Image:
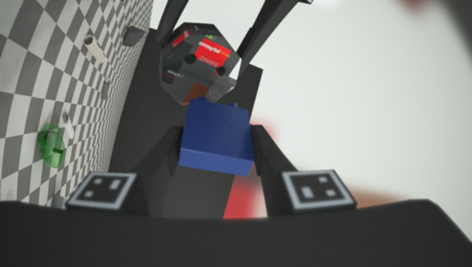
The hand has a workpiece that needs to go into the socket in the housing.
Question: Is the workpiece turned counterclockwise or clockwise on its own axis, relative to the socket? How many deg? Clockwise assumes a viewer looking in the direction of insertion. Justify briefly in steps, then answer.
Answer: Across its tip, its midline runs from [197, 98] to [237, 106]
Matched to the socket, that would run from [199, 93] to [234, 111]
So it's rolled about 19° counterclockwise
So: 19° counterclockwise
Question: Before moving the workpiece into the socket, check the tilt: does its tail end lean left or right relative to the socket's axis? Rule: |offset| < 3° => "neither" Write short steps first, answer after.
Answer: Tip at [217, 102]
50 mm back along its center line: [215, 159]
If it were straight, that would be at [242, 158]
The difference has a component of 24.2 px left
At about 2.0 px/mm, that's 24.2 / 2.0 = 12.1 mm
Its tail end leans asin(12.1 / 50) = 14° that way, so its tip points right
So: left
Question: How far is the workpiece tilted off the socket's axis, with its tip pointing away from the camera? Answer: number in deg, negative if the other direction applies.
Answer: 7
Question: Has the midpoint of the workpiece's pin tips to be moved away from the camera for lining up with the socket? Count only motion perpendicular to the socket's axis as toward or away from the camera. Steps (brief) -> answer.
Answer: Tip at [217, 102], socket at [205, 65]
Gap along the axis ≈ 3.6 mm
Pushed straight in, it lands at [216, 99]
Its miss has a component of 35.2 px away from the camera
Scale that way ≈ 1.32 px/mm
Offset = 35.2 / 1.32 = 26.7 mm
So: no
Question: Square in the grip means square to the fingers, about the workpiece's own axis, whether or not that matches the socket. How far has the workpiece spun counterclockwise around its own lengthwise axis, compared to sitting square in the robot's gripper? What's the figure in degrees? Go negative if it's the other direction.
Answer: -15
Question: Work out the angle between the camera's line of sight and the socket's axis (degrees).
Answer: 29
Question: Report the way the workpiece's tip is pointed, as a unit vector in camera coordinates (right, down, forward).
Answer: [-0.04, -0.66, 0.75]
